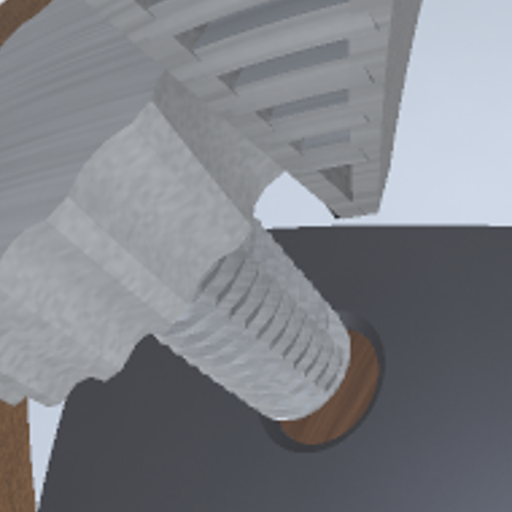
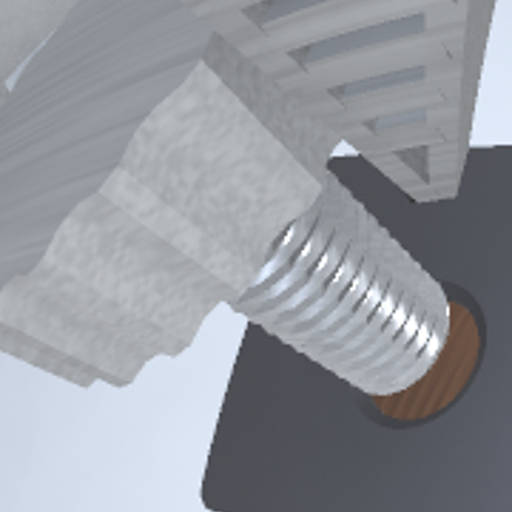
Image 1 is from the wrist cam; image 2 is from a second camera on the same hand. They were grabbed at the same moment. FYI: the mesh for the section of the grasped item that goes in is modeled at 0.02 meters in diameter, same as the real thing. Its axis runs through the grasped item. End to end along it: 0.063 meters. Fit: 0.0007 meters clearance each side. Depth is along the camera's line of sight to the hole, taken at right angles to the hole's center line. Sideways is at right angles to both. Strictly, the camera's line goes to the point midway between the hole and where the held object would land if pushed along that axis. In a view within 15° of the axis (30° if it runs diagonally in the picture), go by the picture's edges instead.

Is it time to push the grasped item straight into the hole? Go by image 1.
Yes. It's lined up and straight, so slide it straight in.

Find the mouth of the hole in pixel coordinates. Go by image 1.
[317, 379]

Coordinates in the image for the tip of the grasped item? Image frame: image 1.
[299, 364]

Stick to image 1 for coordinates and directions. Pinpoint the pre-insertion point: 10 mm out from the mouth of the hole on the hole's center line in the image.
[288, 355]

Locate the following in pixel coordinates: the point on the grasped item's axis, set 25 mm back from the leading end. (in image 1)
[215, 287]

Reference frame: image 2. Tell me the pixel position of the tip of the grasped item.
[396, 335]

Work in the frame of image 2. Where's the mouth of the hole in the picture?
[414, 351]

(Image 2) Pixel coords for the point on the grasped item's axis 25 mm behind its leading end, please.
[299, 256]

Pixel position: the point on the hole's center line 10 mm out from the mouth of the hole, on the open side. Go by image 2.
[384, 324]

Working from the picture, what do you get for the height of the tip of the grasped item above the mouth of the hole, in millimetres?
6.4

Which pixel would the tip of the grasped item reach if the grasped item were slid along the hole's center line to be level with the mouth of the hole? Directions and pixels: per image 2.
[414, 351]

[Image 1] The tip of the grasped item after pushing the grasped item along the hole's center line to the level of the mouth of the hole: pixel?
[317, 379]

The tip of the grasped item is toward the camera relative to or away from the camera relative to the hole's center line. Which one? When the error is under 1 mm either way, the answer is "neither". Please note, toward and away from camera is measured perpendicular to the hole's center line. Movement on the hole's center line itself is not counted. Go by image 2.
neither
